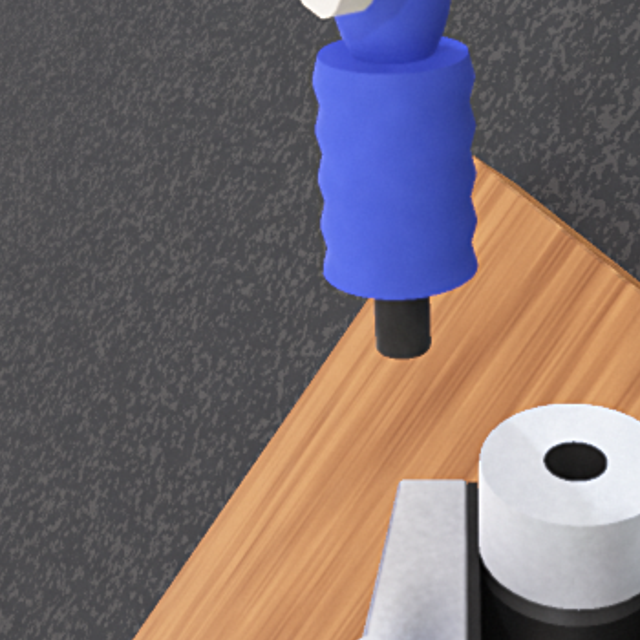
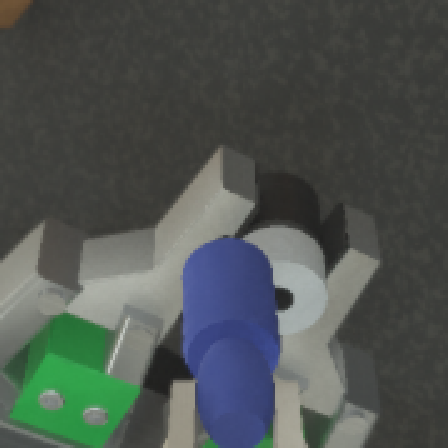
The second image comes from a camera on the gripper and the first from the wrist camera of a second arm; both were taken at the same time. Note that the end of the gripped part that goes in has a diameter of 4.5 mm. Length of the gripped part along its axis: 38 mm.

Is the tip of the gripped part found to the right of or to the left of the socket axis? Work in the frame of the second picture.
Left
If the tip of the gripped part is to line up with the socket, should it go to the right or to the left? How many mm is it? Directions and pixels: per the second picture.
7.4 mm right
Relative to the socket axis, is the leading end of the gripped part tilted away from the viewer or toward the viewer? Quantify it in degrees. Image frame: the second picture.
6° away
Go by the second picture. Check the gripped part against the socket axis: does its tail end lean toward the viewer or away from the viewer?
Toward
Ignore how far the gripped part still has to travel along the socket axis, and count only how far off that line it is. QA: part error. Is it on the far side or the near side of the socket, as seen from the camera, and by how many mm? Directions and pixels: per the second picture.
Near side, 13.8 mm
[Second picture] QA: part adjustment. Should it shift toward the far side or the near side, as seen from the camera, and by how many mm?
Far side, 13.8 mm
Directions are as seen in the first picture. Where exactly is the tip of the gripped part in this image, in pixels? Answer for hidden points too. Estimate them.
(403, 346)
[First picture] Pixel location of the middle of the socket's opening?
(575, 461)
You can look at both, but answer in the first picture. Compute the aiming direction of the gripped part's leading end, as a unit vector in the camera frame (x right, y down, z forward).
[0.02, 0.93, 0.37]
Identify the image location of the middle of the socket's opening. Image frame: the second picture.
(277, 299)
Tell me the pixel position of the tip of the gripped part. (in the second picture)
(225, 248)
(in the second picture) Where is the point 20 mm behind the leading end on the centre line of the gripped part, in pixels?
(231, 335)
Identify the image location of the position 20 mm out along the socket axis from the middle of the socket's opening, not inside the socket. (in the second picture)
(281, 395)
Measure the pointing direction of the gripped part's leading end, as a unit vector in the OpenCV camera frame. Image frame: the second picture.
[-0.04, -0.65, 0.76]
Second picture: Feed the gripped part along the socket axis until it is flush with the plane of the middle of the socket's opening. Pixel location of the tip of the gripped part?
(225, 226)
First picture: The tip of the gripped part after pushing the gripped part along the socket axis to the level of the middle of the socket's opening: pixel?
(404, 398)
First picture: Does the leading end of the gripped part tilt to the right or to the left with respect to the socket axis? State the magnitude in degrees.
1° right
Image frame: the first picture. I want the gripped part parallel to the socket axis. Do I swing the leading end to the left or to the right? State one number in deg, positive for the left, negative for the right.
1
